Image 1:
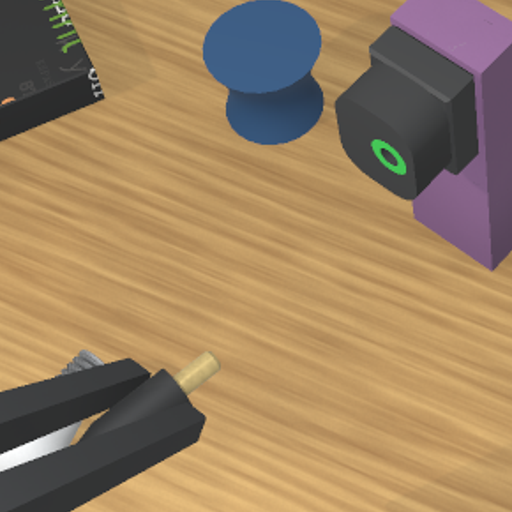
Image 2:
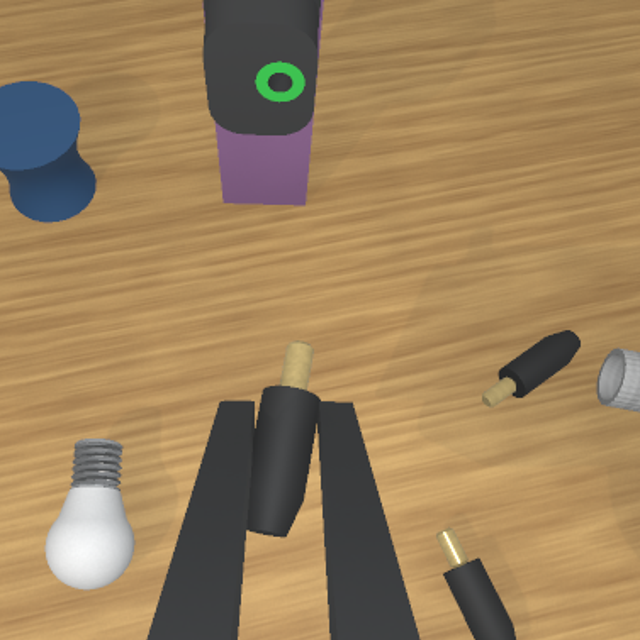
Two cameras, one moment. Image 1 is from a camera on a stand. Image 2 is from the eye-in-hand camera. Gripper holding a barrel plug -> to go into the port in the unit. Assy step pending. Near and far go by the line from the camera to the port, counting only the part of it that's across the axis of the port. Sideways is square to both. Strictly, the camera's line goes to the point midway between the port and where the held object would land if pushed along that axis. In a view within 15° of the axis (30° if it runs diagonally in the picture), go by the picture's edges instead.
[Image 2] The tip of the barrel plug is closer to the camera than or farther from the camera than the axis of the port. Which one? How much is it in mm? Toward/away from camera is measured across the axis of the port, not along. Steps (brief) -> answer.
Image 2: tip at (301, 344), port at (280, 82)
Image 1: tip at (215, 358), port at (389, 157)
Let g be the gap along the axis, d the offset away from image 2's camera, and s the offset to the right in image 2
s ≈ 5.0 mm
In image 2 it looks 46.5 mm out along the axis: 0.69 g + 0.72 d - 0.02 s = 46.5
In image 1 it looks 61.1 mm out along the axis: 0.92 g + 0.34 d - 0.18 s = 61.1
Solving: g = 67.3 mm, d = 0.2 mm
So: Farther, 0.2 mm
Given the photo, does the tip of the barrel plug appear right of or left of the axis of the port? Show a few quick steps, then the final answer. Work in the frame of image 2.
Tip at (301, 344), port at (280, 82)
Gap along the axis ≈ 67.1 mm
Pushed straight in, it lands at (301, 84)
Its miss has a component of 21.4 px right
Scale that way ≈ 4.28 px/mm
Offset = 21.4 / 4.28 = 5.0 mm
So: Right
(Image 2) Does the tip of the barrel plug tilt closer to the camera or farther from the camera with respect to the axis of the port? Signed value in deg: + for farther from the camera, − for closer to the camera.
-2
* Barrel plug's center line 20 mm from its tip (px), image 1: (145, 413)
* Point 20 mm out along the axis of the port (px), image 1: (335, 210)
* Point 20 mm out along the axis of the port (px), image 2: (279, 151)
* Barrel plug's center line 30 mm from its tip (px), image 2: (273, 492)
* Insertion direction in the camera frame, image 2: [0.01, -0.94, 0.34]
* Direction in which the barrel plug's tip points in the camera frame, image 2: [0.17, -0.94, 0.29]
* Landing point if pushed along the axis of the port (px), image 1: (404, 168)
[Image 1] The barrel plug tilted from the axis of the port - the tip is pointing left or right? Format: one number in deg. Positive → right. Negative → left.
7
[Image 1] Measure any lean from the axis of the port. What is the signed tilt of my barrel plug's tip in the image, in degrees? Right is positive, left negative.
7°
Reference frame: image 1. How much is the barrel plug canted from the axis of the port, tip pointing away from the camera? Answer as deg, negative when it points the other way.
-7
